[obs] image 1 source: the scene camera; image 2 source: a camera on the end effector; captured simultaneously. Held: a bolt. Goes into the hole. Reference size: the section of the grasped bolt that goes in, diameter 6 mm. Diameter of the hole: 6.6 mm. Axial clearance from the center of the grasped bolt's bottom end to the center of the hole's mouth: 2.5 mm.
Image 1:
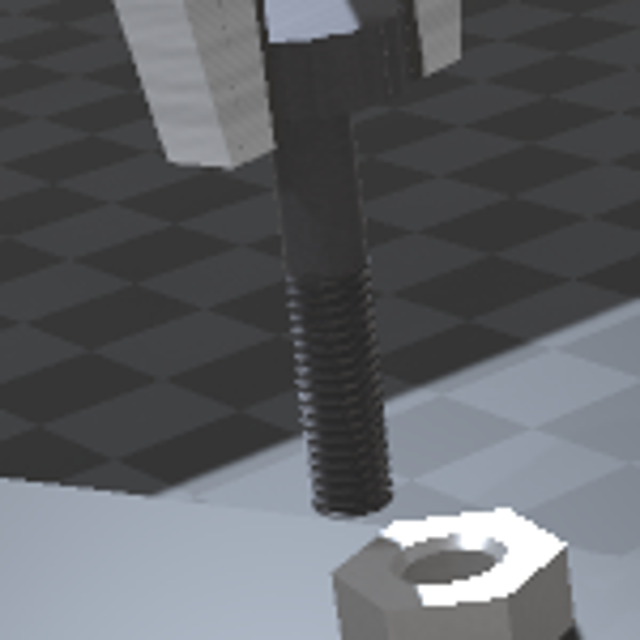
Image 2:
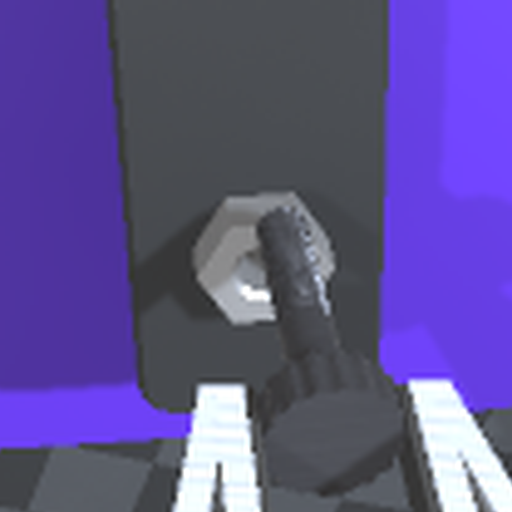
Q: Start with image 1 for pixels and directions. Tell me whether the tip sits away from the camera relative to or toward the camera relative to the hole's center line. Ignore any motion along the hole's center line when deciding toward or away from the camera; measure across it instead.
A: away

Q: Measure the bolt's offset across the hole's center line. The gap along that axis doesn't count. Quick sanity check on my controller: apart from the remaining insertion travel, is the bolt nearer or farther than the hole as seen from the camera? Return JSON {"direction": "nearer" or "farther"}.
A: {"direction": "farther"}

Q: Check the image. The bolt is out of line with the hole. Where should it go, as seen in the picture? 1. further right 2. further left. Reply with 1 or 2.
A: 1

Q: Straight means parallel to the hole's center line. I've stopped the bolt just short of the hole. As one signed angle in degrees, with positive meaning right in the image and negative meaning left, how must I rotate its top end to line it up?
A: -2°

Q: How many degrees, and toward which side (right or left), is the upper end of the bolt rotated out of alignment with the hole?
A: 2° to the right

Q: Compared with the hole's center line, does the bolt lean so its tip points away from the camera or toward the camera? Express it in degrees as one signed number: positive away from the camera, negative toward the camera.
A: -1
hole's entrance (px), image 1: (448, 558)
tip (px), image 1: (353, 503)
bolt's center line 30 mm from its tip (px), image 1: (307, 95)
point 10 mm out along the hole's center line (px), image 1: (430, 425)
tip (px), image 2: (280, 226)
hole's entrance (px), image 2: (266, 273)
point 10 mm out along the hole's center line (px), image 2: (275, 327)
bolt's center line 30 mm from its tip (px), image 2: (324, 405)
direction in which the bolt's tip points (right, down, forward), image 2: [-0.04, -0.51, 0.86]
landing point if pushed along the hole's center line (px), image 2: (278, 213)
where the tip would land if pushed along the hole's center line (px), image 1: (358, 535)
